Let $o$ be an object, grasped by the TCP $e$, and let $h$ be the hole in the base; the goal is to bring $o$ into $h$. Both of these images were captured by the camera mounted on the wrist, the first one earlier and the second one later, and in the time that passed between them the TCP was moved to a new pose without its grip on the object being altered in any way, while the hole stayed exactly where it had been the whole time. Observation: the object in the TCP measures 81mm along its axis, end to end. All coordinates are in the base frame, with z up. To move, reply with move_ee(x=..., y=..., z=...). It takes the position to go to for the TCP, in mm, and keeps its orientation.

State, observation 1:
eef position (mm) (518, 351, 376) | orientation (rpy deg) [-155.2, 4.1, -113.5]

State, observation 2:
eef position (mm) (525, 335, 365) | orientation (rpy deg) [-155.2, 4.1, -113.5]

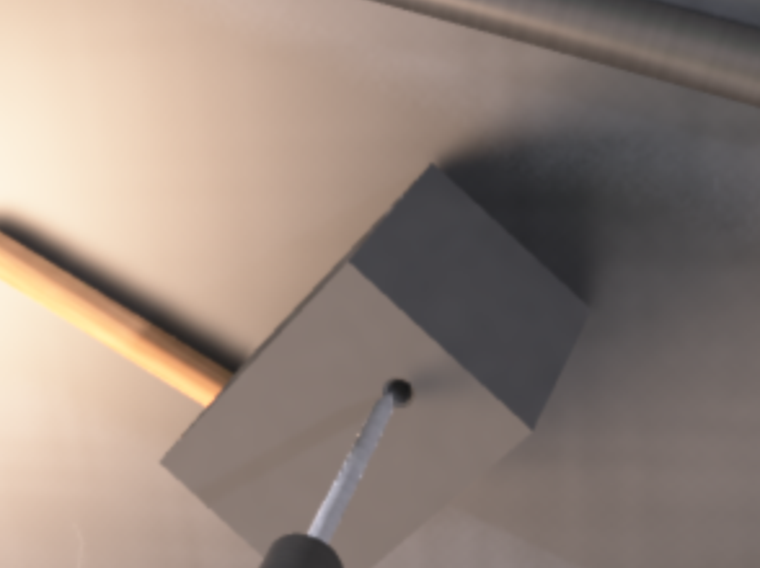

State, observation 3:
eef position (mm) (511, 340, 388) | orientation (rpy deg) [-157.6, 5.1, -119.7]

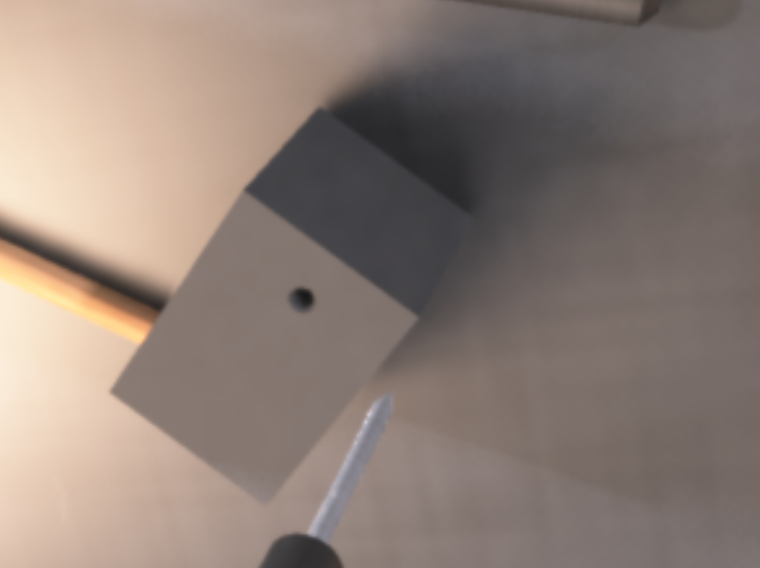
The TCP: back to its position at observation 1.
move_ee(x=518, y=351, z=376)
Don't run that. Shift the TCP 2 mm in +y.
move_ee(x=511, y=342, z=388)
